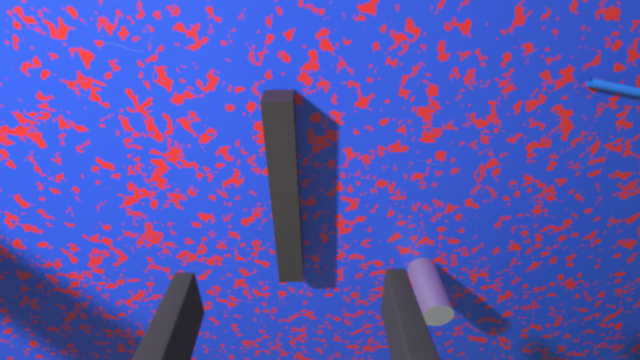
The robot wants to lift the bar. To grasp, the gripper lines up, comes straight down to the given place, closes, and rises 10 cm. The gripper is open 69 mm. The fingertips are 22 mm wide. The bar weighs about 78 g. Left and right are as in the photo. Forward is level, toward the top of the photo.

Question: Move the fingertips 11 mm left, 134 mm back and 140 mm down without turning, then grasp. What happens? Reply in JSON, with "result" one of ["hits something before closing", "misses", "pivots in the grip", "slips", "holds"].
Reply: {"result": "holds"}

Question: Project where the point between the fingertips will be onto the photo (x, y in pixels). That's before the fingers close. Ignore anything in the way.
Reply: (291, 270)

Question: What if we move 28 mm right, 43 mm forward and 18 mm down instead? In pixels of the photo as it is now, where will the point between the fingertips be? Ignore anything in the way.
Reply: (367, 169)

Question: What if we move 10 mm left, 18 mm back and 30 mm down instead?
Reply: (275, 267)

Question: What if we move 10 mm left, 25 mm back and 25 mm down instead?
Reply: (274, 285)
